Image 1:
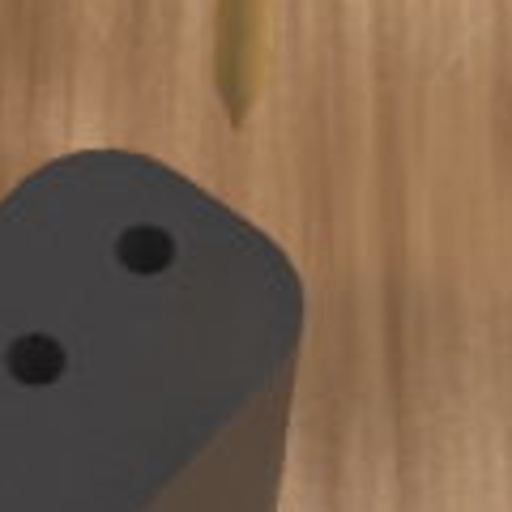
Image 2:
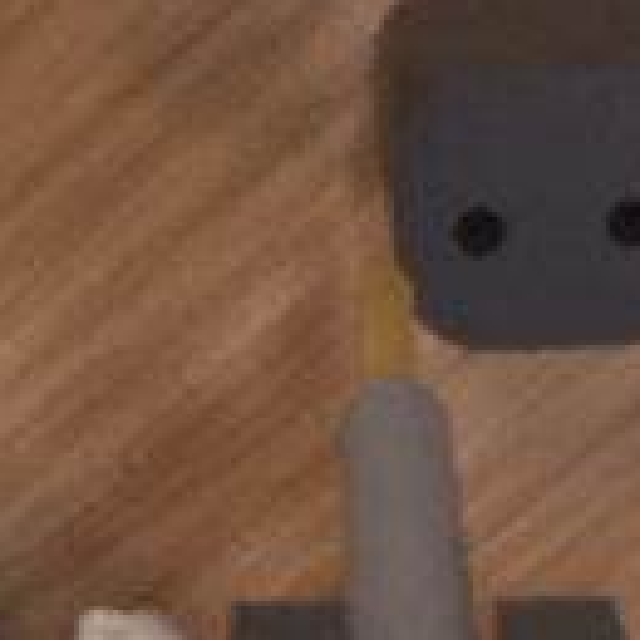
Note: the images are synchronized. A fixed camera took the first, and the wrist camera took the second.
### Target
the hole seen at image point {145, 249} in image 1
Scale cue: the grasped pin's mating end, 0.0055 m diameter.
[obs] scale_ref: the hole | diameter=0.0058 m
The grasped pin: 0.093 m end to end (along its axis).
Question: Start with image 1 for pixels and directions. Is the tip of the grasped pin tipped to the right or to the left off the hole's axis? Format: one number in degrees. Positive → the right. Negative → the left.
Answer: 1

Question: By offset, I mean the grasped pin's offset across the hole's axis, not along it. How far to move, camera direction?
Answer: 8.3 mm toward the camera.

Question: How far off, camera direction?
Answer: 8.3 mm too far from the camera.

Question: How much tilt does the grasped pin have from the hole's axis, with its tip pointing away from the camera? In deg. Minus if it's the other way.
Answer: -2

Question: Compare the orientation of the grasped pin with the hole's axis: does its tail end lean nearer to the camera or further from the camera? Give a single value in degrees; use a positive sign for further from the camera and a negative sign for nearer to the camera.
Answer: 2

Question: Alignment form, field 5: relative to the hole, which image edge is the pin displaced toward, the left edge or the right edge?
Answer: Right edge

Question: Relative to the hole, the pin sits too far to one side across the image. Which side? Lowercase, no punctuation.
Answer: right
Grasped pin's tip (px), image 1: (236, 126)
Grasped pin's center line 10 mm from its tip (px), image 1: (241, 61)
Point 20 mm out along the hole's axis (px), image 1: (155, 130)
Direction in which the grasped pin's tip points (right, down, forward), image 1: [-0.03, 0.68, 0.74]
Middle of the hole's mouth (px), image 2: (480, 232)
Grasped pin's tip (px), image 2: (380, 259)
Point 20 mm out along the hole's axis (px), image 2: (499, 304)
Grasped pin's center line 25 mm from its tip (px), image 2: (389, 368)
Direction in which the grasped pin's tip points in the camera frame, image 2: [0.03, -0.38, 0.93]
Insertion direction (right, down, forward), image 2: [0.01, -0.34, 0.94]
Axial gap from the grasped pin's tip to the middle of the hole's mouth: 10.1 mm
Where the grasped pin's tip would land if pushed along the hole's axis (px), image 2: (375, 224)
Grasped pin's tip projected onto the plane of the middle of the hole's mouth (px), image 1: (230, 186)
